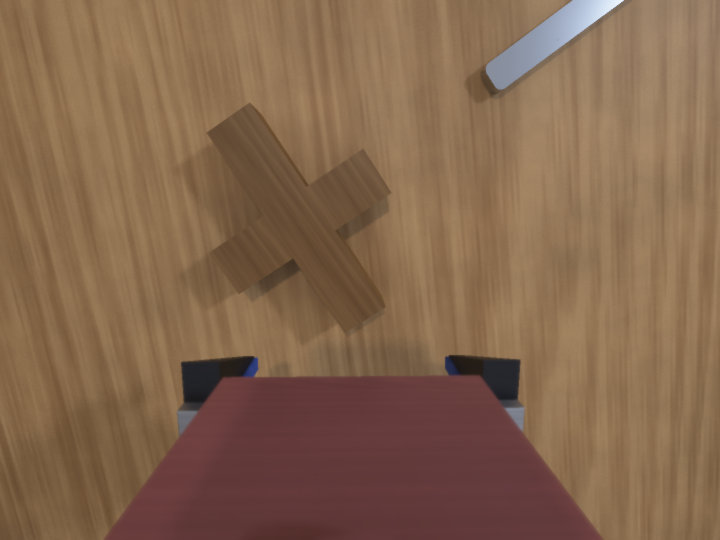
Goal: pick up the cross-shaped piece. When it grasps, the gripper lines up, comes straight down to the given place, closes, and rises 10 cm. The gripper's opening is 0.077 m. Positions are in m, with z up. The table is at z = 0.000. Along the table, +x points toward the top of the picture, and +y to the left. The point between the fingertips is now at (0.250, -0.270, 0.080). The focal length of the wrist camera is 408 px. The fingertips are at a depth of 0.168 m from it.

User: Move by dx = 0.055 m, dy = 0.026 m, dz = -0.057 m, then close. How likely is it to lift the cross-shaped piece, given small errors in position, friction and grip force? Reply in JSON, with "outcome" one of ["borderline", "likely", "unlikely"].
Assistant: {"outcome": "likely"}

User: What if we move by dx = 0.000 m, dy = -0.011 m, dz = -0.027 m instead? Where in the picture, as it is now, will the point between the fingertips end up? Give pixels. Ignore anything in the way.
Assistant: (374, 340)

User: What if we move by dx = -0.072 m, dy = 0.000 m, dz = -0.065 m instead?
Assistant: (352, 435)
